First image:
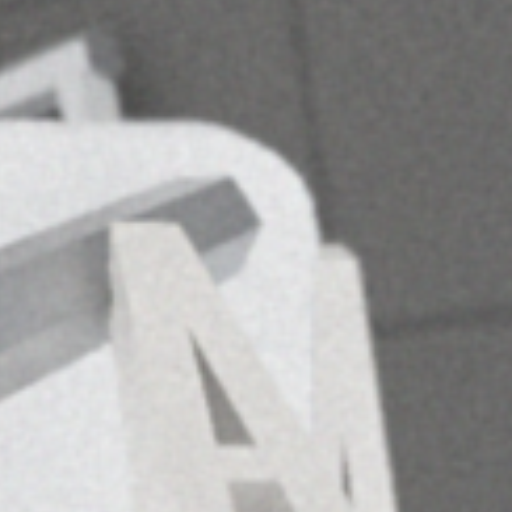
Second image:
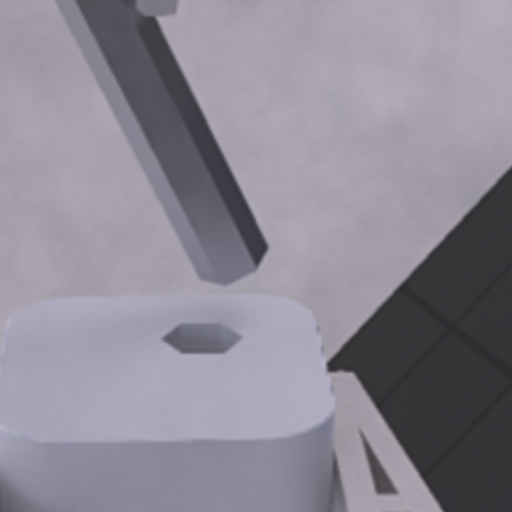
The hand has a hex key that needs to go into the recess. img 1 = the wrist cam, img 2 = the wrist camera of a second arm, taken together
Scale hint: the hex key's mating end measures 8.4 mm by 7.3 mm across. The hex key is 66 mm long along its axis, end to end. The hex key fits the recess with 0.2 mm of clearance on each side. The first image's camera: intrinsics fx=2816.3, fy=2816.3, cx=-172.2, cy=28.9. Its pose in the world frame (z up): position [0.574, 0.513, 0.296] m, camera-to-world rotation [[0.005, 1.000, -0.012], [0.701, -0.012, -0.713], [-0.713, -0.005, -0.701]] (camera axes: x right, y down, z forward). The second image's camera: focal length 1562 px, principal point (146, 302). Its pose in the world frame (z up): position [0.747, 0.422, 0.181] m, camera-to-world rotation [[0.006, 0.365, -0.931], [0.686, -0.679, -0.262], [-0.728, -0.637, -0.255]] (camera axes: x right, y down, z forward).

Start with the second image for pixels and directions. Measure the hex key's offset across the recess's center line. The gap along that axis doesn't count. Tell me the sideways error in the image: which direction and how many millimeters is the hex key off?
Right, 3.7 mm
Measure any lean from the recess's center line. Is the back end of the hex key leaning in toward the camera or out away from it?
toward
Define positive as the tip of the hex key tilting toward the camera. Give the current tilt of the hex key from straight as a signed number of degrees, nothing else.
-4
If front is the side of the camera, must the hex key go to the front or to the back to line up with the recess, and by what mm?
To the front, 6.1 mm.
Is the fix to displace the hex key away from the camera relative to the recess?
No
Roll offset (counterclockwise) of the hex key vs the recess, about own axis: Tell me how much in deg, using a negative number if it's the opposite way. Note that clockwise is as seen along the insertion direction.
5
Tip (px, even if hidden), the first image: (210, 224)
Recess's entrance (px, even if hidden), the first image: (145, 296)
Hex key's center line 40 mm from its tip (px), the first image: (13, 315)
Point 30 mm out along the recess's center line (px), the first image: (198, 354)
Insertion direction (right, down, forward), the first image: [0.00, -0.03, 1.00]
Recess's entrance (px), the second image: (202, 338)
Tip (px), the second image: (236, 267)
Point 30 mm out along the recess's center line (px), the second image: (200, 66)
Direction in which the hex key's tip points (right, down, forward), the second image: [0.44, 0.80, 0.41]
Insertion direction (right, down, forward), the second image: [0.02, 0.91, 0.40]
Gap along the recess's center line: 5.7 mm
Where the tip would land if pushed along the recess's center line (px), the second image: (236, 314)
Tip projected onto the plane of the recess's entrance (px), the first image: (200, 216)
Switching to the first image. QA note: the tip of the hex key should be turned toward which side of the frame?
Left
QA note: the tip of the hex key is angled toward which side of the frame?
Right
